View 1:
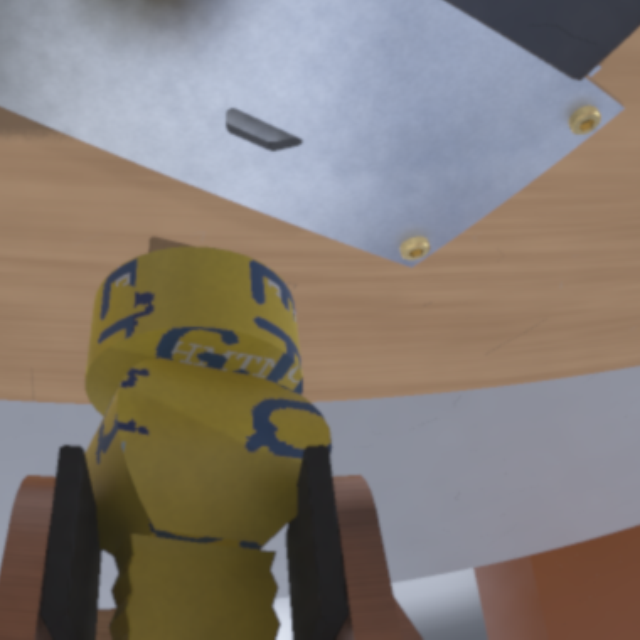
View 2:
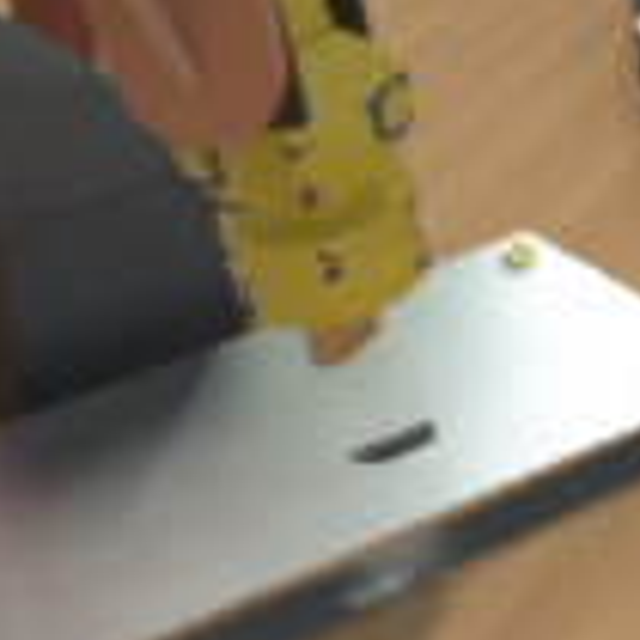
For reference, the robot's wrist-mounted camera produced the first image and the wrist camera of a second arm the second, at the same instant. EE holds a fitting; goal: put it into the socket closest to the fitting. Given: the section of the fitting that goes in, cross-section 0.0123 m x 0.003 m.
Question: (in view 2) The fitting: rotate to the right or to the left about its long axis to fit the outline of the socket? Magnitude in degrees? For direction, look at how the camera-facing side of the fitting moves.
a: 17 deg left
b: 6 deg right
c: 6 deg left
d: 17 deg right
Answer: a
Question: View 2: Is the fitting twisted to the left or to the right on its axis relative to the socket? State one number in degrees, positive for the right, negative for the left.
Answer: +17
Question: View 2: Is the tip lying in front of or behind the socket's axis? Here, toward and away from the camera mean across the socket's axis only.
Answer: in front
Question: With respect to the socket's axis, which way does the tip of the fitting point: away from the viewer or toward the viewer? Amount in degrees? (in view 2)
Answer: 0 deg
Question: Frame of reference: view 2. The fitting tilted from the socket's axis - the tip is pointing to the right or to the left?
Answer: right
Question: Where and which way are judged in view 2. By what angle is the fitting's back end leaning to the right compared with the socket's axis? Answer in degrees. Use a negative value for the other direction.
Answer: -11
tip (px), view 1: (194, 254)
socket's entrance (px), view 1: (259, 133)
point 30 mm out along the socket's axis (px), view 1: (289, 319)
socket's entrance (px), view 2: (397, 445)
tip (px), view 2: (354, 345)
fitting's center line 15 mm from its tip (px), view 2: (325, 236)
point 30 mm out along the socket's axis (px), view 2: (393, 237)
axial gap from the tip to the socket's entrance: 21 mm
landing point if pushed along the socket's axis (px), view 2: (359, 490)
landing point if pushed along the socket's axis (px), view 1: (184, 130)
